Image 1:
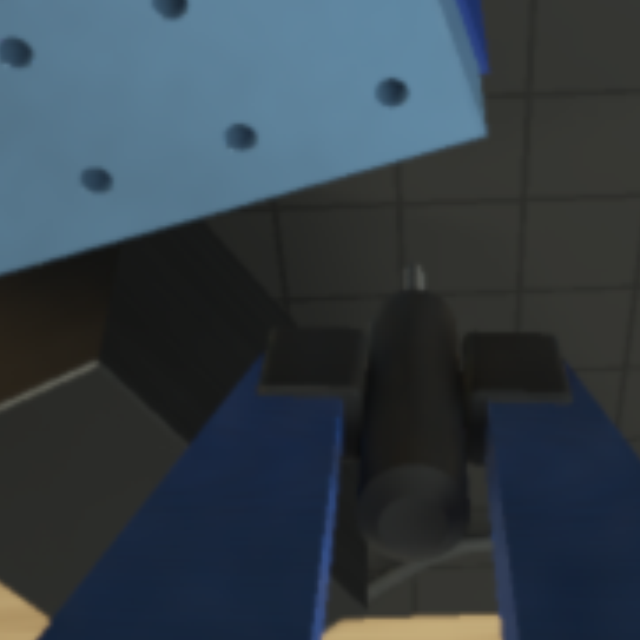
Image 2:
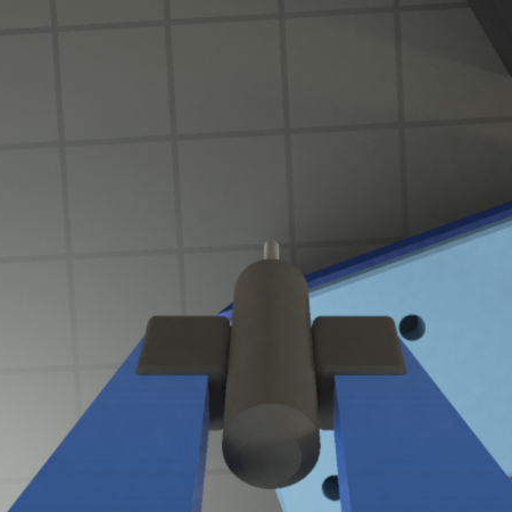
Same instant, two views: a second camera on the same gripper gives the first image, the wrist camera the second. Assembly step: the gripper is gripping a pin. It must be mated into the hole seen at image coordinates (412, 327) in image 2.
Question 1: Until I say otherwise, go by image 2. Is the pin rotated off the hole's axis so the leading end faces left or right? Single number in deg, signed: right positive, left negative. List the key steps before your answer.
Leading end at [271, 239]
50 mm back along its center line: [271, 394]
If it were straight, that would be at [252, 240]
The difference has a component of 16.9 px right
At about 9.08 px/mm, that's 16.9 / 9.08 = 1.9 mm
Its back end leans asin(1.9 / 50) = 2° that way, so its leading end points left
Final answer: -2
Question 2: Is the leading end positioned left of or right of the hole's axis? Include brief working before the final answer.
Leading end at [271, 239], hole at [412, 327]
Gap along the axis ≈ 8.0 mm
Pushed straight in, it lands at [273, 239]
Its miss has a component of 139.4 px left
Scale that way ≈ 6.25 px/mm
Offset = 139.4 / 6.25 = 22.3 mm
Final answer: Left
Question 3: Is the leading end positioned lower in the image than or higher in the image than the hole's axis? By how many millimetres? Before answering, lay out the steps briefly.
Leading end at [271, 239], hole at [412, 327]
Gap along the axis ≈ 8.0 mm
Pushed straight in, it lands at [273, 239]
Its miss has a component of 88.1 px up in the image
Scale that way ≈ 6.23 px/mm
Offset = 88.1 / 6.23 = 14.1 mm
Final answer: Higher, 14.1 mm
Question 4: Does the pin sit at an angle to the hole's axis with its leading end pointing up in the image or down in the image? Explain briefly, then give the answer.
Leading end at [271, 239]
50 mm back along its center line: [271, 394]
If it were straight, that would be at [252, 240]
The difference has a component of 156.1 px down in the image
At about 9.06 px/mm, that's 156.1 / 9.06 = 17.2 mm
Its back end leans asin(17.2 / 50) = 20° that way, so its leading end points up in the image
Final answer: Up
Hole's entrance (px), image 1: [240, 138]
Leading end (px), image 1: [413, 263]
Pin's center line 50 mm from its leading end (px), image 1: [413, 450]
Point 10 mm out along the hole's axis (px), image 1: [234, 186]
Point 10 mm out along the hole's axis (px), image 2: [418, 333]
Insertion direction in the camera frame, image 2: [0.04, -0.07, 1.00]
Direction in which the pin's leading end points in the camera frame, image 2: [0.00, -0.41, 0.91]
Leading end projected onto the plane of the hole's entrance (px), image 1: [411, 224]
